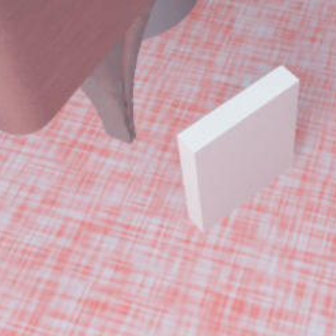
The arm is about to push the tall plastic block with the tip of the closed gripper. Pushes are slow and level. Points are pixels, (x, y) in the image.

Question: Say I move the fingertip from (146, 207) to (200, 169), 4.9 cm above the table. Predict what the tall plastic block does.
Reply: It slides along with almost no turn.
